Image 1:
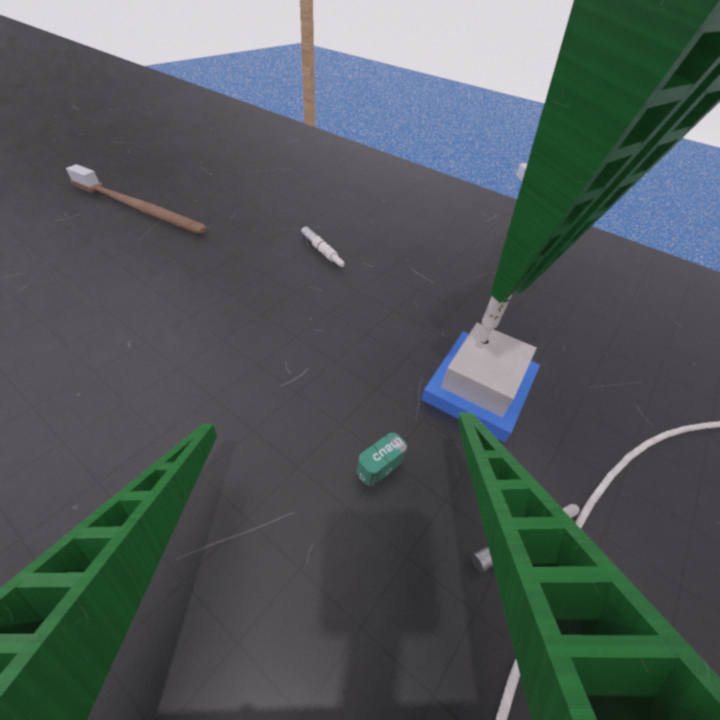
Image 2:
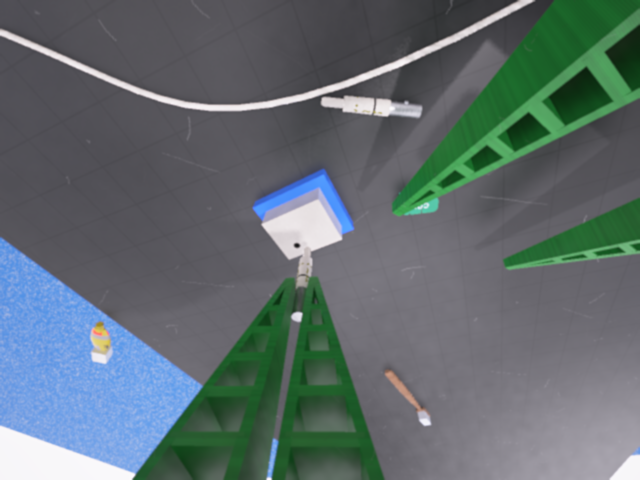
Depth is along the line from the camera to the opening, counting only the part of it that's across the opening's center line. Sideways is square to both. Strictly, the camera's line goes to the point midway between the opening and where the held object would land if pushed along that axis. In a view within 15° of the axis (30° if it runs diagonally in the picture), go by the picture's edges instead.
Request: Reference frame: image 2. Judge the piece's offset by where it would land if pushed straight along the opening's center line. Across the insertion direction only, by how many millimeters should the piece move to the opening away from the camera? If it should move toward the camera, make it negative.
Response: +4.4 mm
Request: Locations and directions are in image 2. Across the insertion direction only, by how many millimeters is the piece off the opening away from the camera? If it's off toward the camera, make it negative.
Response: -4.4 mm
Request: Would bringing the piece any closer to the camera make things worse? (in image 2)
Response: Yes
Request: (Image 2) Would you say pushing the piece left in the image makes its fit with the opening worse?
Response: No
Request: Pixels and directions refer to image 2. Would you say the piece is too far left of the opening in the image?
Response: No
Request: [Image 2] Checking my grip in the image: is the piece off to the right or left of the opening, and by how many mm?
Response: Right, 6.7 mm
